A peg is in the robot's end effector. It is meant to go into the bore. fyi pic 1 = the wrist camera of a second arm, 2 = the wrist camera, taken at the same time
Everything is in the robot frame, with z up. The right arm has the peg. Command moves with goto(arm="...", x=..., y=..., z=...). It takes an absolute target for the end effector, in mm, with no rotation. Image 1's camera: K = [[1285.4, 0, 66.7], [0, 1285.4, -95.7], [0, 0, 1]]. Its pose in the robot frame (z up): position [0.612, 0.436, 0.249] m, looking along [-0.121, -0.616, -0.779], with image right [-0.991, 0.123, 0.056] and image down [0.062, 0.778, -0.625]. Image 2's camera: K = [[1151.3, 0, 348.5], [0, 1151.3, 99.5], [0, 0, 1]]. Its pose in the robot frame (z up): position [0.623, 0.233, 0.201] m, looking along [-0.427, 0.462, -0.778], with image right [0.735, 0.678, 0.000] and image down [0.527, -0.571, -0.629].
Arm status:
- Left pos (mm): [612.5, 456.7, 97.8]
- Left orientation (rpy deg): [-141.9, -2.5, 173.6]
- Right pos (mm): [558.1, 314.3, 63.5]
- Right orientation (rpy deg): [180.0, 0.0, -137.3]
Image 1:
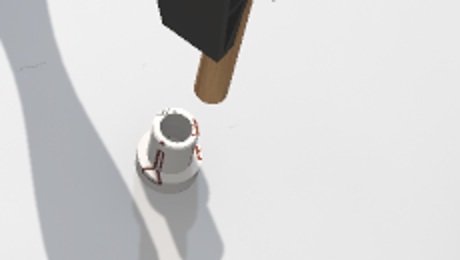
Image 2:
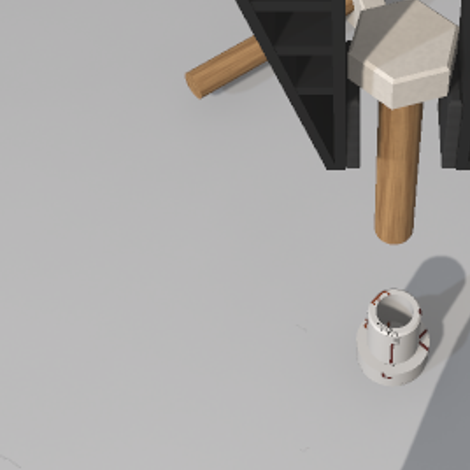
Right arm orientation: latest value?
[180.0, 0.0, -137.3]
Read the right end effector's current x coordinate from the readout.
558.1
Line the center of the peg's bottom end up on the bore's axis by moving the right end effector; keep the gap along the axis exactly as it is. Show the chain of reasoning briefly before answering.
Now at [558.1, 314.3, 63.5]
Move by [3.7, -3.1, 0.0]
x: 558.1 + 3.7 = 561.8
y: 314.3 - 3.1 = 311.2
z: 63.5 + 0.0 = 63.5
=> goto(arm="right", x=561.8, y=311.2, z=63.5)
